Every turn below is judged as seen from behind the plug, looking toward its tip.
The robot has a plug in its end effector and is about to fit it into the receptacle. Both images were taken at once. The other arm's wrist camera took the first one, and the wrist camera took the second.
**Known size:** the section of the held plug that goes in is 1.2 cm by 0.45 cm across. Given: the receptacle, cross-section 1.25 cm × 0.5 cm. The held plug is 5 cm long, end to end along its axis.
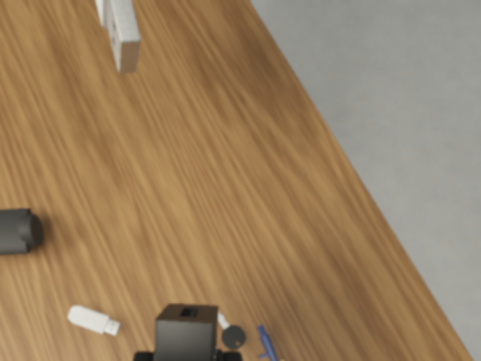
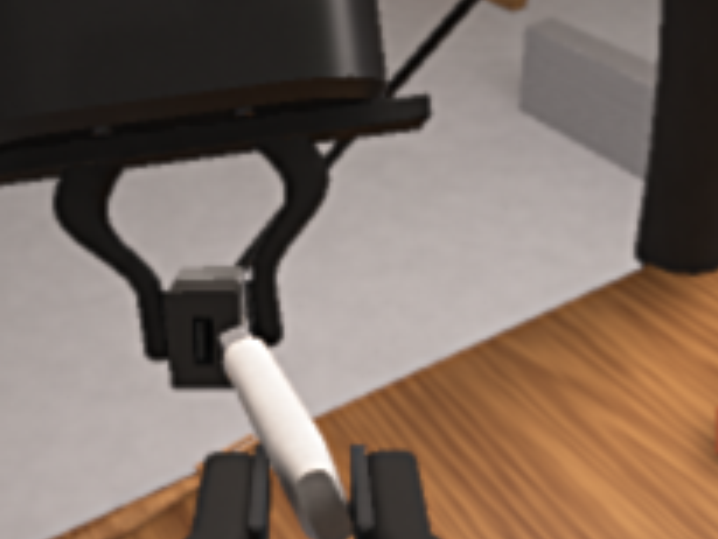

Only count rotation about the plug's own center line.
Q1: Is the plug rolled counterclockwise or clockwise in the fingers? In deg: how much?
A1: counterclockwise, 20 degrees
